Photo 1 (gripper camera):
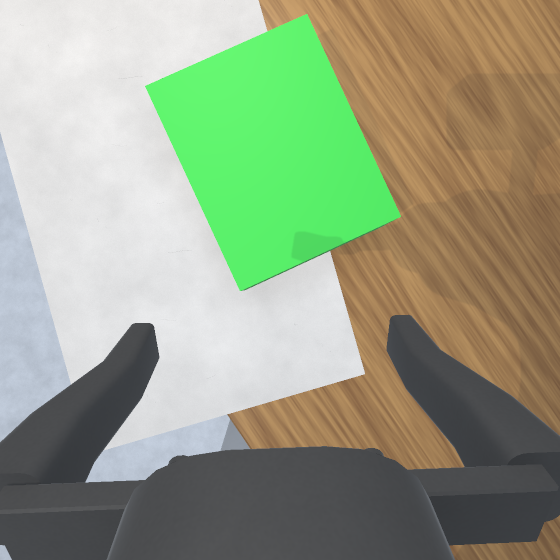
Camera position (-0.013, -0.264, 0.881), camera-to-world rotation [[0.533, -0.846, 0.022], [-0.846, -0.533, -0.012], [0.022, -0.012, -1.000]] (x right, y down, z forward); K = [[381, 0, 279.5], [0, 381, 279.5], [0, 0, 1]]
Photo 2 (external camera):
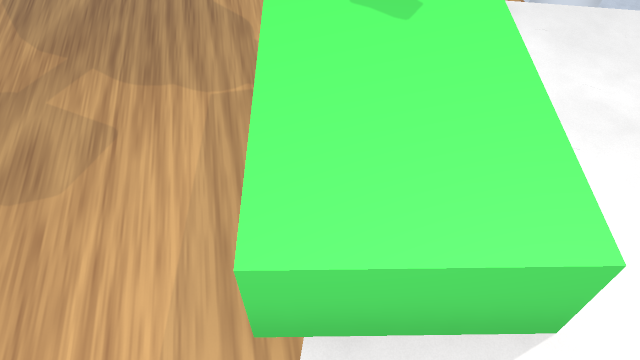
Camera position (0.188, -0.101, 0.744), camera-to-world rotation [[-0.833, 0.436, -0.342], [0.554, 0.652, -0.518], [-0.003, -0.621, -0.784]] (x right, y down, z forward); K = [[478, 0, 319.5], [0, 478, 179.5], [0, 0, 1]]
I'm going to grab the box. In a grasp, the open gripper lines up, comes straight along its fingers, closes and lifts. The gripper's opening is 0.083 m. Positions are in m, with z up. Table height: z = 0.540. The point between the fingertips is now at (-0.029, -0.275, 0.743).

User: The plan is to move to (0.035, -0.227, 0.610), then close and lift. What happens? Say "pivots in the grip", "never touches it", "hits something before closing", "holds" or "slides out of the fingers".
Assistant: never touches it

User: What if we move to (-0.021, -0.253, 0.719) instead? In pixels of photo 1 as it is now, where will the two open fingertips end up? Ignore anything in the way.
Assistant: (141, 289) and (338, 284)

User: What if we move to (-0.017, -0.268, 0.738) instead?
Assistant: (161, 302) and (384, 296)

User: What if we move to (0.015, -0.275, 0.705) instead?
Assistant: (233, 247) and (413, 242)

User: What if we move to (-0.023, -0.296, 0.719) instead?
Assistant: (223, 348) and (418, 342)

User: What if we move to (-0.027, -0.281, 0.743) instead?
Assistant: (174, 347) and (404, 339)

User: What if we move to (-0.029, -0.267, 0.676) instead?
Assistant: (182, 315) and (337, 310)

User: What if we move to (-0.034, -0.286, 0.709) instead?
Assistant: (195, 352) and (380, 346)

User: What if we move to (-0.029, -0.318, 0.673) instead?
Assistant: (263, 364) and (415, 359)
